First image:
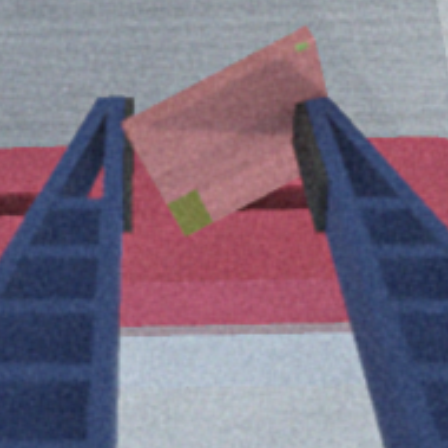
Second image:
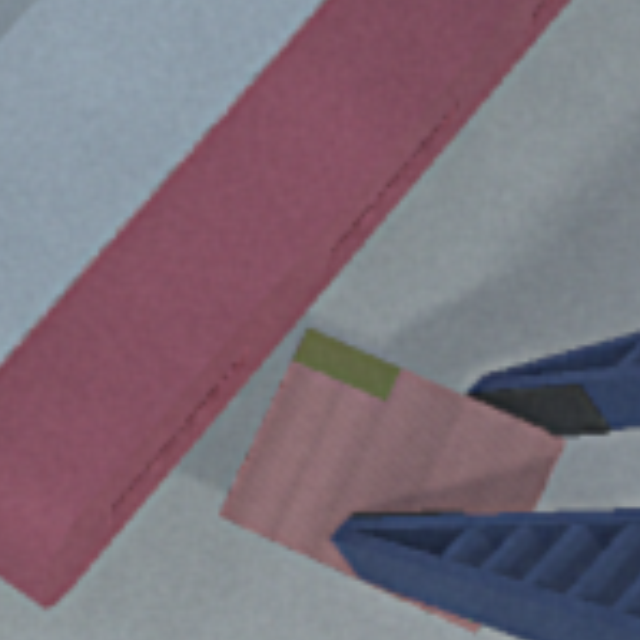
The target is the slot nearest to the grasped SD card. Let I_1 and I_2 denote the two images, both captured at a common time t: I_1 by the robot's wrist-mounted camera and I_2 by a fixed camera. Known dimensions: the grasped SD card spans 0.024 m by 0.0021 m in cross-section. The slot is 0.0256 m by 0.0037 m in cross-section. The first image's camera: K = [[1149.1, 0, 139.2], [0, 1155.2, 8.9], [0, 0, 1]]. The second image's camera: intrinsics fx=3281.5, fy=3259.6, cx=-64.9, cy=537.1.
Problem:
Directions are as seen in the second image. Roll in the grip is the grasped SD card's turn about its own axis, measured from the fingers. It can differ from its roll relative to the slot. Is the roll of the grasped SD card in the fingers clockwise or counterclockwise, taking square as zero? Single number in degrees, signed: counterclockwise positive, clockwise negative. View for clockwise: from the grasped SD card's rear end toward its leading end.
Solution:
+24.1

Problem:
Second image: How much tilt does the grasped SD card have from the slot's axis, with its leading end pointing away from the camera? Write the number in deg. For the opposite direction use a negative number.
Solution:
-2.7

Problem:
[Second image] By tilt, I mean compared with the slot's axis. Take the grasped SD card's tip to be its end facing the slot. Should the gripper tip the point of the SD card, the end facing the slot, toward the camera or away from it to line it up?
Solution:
Away from it

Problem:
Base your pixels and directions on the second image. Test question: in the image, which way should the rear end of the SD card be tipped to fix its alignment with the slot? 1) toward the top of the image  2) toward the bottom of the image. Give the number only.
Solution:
2

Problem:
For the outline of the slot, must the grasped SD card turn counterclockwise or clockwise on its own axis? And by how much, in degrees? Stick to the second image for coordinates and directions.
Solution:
24.1° clockwise

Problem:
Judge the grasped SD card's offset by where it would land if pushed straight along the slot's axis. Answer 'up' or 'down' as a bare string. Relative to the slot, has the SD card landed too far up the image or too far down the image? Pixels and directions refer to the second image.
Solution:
up

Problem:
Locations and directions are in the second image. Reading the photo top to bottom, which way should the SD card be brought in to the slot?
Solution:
Toward the bottom

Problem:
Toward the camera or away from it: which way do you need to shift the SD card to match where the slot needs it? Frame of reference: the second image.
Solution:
Toward

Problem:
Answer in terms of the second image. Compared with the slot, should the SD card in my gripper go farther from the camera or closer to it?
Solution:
It should go closer to the camera.
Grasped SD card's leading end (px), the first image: (260, 189)
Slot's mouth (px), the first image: (301, 194)
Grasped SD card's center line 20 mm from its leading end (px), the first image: (235, 125)
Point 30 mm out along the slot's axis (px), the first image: (313, 88)
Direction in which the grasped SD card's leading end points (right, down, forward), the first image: [0.24, 0.52, 0.82]
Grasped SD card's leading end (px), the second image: (263, 422)
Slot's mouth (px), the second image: (180, 434)
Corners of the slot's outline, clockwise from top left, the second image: (246, 351), (242, 366), (113, 519), (115, 505)
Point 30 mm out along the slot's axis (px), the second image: (395, 581)
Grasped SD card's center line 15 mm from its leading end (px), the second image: (383, 475)
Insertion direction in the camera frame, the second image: [-0.79, -0.56, 0.25]
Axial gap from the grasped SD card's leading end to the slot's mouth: 7.0 mm
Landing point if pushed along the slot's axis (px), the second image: (213, 388)
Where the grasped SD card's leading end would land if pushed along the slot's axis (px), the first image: (259, 211)
